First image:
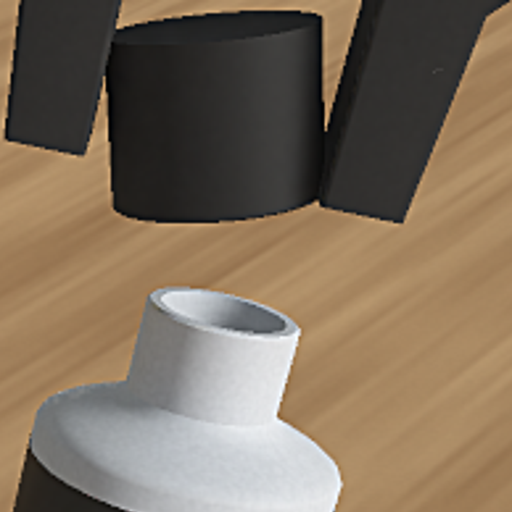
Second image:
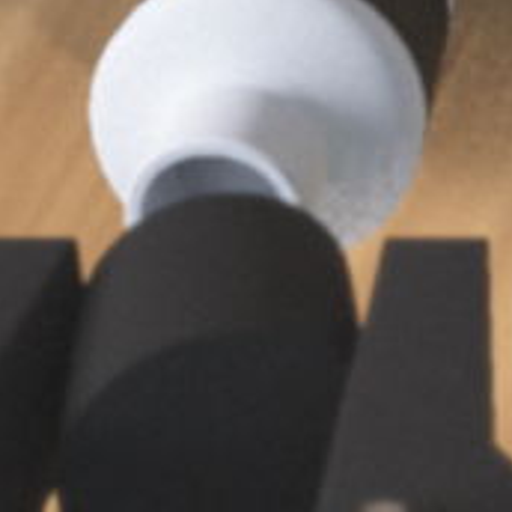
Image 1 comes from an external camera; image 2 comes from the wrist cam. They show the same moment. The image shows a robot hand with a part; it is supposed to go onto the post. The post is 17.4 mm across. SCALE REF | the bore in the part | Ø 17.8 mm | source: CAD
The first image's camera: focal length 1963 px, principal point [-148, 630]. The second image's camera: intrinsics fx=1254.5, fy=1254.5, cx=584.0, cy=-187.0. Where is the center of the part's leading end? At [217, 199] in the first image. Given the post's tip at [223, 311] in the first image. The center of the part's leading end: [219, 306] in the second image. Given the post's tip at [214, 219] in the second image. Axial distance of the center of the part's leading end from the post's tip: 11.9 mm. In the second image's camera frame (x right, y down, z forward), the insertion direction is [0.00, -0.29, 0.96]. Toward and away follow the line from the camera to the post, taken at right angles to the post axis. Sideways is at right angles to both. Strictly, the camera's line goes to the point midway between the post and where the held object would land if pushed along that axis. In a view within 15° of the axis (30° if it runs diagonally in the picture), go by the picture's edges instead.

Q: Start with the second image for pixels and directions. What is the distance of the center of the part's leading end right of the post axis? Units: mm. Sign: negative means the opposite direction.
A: 3.6

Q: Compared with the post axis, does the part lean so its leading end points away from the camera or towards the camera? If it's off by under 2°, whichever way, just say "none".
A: away

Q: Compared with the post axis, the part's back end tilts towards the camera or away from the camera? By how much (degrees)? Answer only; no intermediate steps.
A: 7° towards
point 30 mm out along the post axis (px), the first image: [296, 39]
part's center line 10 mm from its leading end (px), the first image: [214, 107]
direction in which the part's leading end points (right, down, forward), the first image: [0.11, 0.91, 0.40]
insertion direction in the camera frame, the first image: [-0.17, 0.89, 0.43]
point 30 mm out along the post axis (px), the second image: [97, 467]
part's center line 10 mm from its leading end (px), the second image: [221, 385]
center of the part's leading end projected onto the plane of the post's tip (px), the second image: [254, 223]
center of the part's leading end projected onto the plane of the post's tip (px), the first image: [190, 303]
